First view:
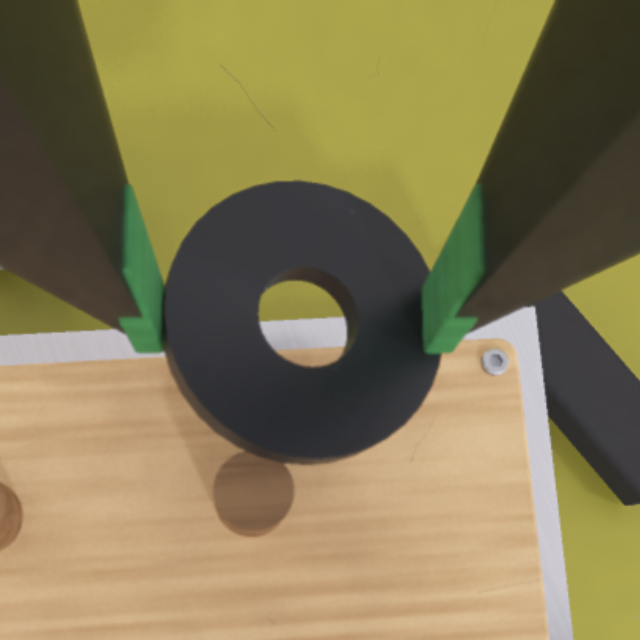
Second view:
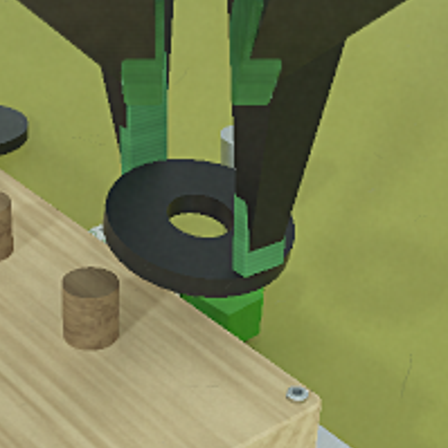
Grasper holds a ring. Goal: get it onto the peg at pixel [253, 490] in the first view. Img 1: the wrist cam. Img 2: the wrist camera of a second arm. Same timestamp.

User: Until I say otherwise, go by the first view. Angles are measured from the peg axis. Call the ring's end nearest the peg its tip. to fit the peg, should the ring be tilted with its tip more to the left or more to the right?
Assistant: right
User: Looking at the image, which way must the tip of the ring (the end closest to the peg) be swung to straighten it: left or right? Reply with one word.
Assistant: right
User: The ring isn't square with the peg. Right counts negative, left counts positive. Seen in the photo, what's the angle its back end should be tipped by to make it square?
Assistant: 11°
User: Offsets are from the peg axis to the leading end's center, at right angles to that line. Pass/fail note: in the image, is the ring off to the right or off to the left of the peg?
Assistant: Off to the right
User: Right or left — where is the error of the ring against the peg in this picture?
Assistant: Right
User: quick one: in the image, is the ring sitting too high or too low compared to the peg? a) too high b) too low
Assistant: a
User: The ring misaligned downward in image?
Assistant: No
